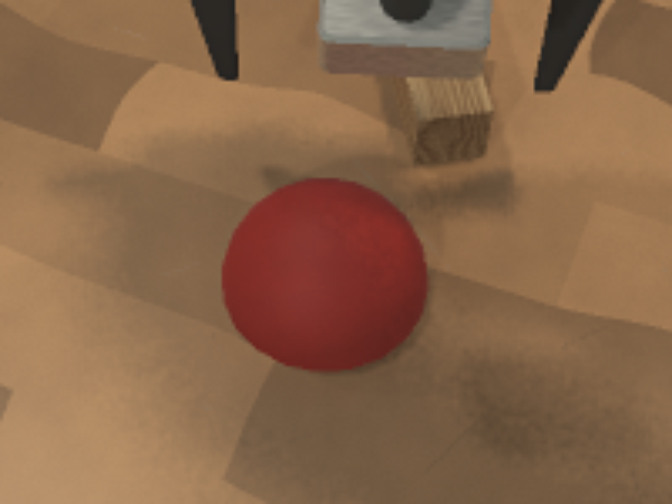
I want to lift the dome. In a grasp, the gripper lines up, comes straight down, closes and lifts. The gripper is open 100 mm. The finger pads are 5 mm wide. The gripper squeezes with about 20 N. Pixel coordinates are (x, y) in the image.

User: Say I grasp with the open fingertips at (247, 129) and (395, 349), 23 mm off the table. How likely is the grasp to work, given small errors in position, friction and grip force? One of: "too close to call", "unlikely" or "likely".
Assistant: unlikely
